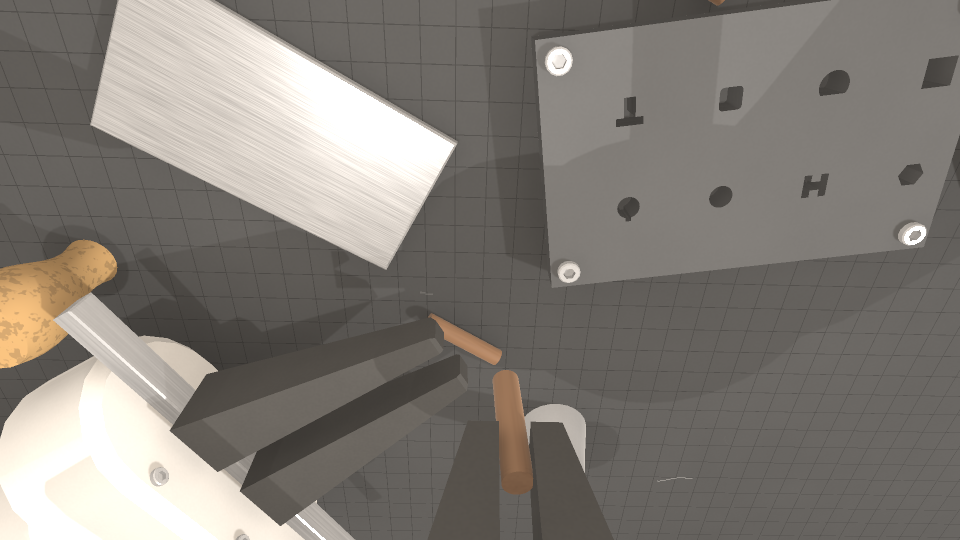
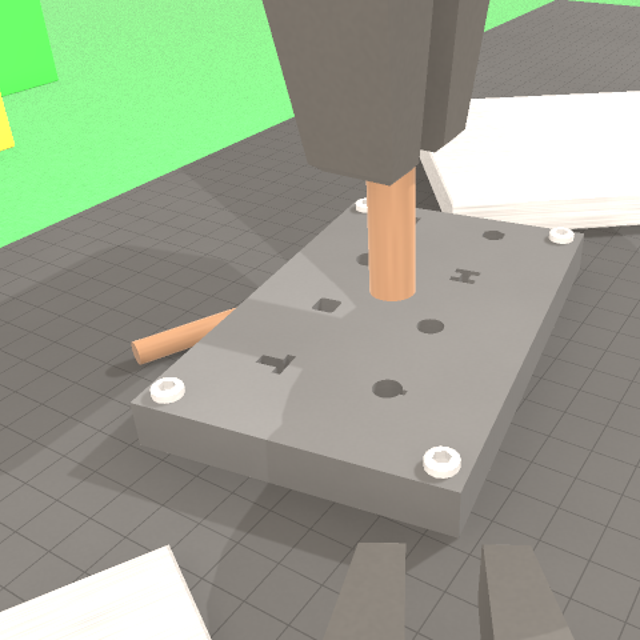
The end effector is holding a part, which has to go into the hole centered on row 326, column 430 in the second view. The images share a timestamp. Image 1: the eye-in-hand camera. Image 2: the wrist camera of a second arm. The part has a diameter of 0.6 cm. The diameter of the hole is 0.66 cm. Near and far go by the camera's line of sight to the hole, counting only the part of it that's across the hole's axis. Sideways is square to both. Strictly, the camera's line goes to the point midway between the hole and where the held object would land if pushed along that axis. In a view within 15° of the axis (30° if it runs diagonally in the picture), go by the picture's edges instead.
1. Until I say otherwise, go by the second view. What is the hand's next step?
Tilt the part's tail end 2° nearer to the camera, pivoting on its tip. Shift the part 6.4 mm to the right and 68.7 mm further from the camera. Then slide it straight in.
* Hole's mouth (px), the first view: (720, 196)
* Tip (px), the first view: (505, 380)
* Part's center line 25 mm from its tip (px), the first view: (515, 465)
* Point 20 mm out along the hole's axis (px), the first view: (752, 223)
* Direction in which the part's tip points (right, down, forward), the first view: [-0.04, -0.47, 0.88]
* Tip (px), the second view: (392, 290)
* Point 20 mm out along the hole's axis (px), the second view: (431, 250)
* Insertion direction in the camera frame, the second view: [0.01, 0.85, 0.53]
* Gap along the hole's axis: 48.7 mm
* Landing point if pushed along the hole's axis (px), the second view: (396, 550)
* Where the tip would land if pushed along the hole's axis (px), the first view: (498, 278)
